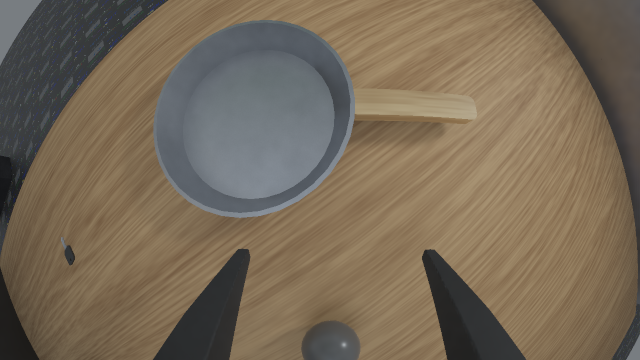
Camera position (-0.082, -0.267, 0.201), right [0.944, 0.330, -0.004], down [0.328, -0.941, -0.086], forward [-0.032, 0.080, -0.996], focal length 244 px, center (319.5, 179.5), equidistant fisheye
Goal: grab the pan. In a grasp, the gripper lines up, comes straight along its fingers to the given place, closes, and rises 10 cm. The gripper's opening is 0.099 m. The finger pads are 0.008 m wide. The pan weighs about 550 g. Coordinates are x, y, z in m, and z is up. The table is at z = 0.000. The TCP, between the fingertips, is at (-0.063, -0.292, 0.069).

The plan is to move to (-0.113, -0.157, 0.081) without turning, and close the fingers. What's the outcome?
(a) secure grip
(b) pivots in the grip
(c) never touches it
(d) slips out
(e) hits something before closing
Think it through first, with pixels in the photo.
Open fingertips: (255, 18) and (408, 23)
Their height above the table: 0.081 m
Way in: clear.
Between the pads: nothing. They close 0.056 m short of it.
Answer: c

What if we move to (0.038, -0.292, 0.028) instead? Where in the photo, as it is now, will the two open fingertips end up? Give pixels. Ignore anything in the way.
(394, 283) and (495, 269)

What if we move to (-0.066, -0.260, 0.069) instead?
(262, 197) and (436, 199)

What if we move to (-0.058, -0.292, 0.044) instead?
(267, 248) and (415, 248)

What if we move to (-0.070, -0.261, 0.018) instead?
(273, 198) and (402, 199)

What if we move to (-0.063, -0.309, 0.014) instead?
(263, 258) and (388, 259)

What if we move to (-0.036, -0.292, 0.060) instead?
(296, 266) and (451, 260)

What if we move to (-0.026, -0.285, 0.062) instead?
(316, 260) and (467, 252)

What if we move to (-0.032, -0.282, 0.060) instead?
(308, 252) and (461, 246)
